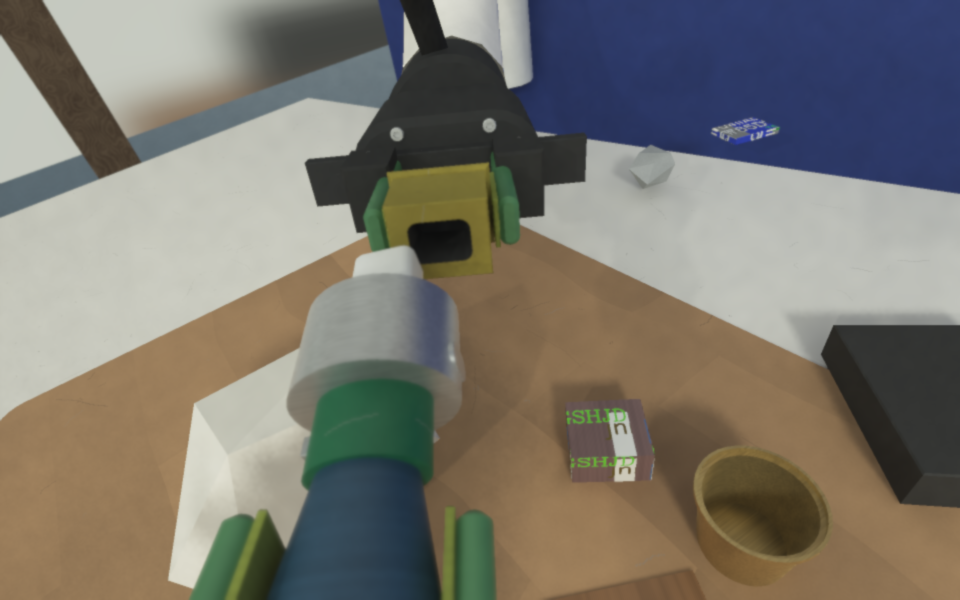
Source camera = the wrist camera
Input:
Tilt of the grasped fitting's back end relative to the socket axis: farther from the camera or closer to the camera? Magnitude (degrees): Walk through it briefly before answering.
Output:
Tip at (389, 265)
50 mm back along its center line: (372, 437)
If it were straight, that would be at (354, 404)
The difference has a component of 34.7 px farther from the camera
At about 3.67 px/mm, that's 34.7 / 3.67 = 9.5 mm
Its back end leans asin(9.5 / 50) = 11° that way, so its tip points closer to the camera
Answer: farther, 11°
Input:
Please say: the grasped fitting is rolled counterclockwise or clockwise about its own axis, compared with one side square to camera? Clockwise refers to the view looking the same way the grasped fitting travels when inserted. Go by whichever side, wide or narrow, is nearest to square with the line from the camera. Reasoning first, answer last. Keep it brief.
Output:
Across its tip, its midline runs from (362, 271) to (417, 259)
Square to the camera, that would run from (360, 262) to (418, 269)
So it's rolled about 25° counterclockwise
Answer: counterclockwise
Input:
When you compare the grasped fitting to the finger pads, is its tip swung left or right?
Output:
left
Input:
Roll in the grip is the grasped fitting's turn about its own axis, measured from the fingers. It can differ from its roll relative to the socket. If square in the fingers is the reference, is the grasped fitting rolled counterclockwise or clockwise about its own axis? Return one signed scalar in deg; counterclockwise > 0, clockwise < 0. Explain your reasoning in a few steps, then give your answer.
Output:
Across its tip, its midline runs from (362, 271) to (417, 259)
Square in the fingers, that would run from (360, 266) to (418, 264)
So it's rolled about 13° counterclockwise
Answer: 13
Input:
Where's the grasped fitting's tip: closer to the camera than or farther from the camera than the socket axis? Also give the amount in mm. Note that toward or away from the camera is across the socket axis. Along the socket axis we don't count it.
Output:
farther, 8.2 mm
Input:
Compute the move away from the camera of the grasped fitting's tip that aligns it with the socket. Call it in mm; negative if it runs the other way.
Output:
-8.2
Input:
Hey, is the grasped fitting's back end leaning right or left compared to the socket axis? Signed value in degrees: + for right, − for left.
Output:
5
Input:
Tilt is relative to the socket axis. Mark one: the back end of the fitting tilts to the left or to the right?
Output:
right
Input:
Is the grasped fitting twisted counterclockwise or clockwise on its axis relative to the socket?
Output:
counterclockwise
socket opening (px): (440, 242)
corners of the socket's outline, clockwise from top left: (405, 223), (469, 218), (473, 259), (413, 265)
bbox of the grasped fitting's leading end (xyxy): [354, 243, 423, 286]
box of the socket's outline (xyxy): [405, 218, 473, 265]
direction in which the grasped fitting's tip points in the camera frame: [-0.06, -0.71, 0.70]
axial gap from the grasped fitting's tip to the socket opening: 3.0 mm
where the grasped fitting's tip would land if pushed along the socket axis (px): (391, 260)
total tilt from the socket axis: 12°
